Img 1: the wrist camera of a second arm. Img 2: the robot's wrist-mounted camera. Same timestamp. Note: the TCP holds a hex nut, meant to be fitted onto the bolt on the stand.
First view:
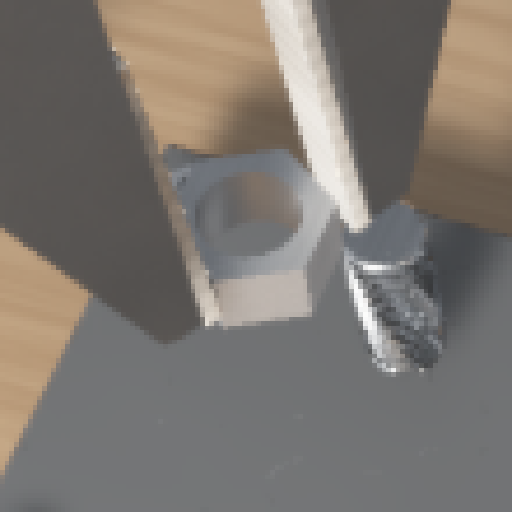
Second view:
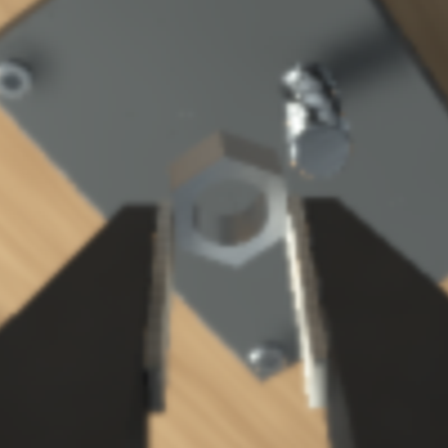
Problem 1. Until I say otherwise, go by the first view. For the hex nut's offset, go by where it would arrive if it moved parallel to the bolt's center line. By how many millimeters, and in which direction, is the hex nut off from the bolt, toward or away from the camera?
5 mm toward the camera

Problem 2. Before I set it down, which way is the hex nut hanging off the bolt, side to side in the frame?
Left

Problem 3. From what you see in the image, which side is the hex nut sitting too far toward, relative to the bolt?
The left
